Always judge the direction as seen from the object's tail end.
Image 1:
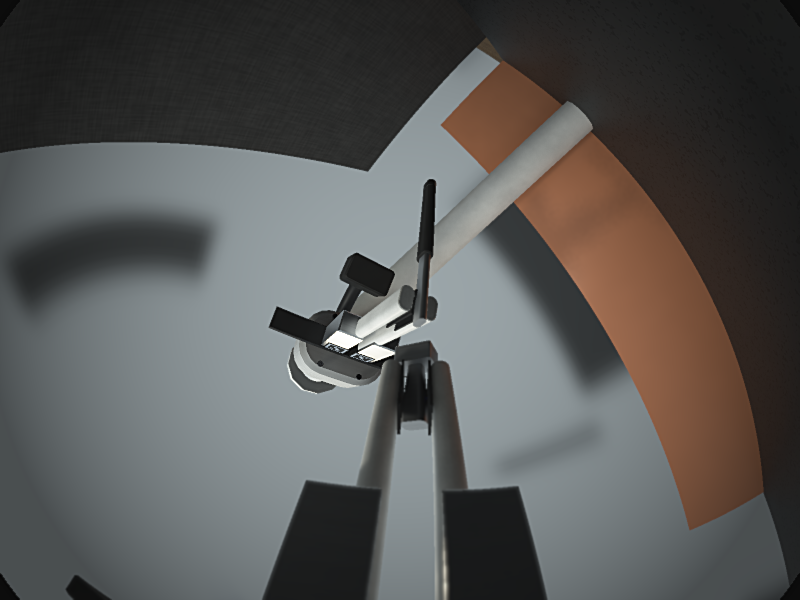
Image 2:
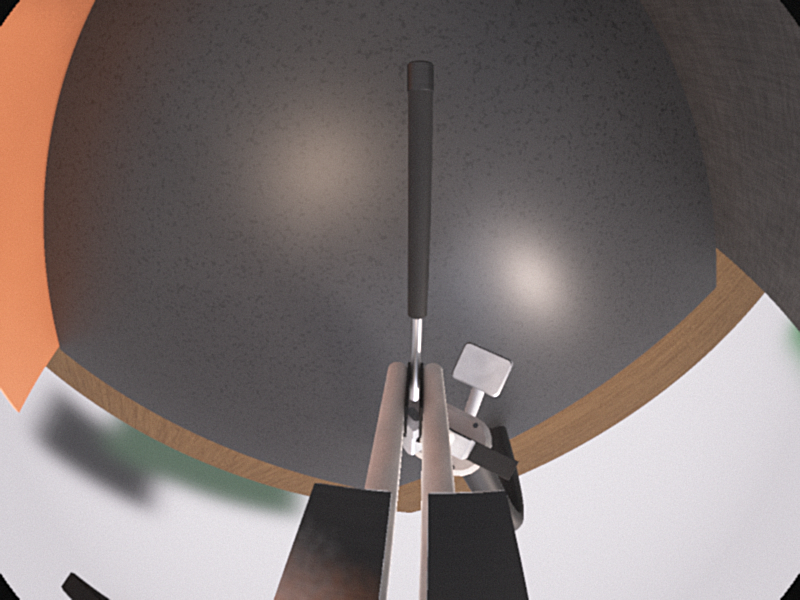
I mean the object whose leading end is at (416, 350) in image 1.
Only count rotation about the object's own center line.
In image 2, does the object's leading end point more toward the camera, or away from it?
Toward
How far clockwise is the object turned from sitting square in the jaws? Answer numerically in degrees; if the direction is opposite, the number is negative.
-21
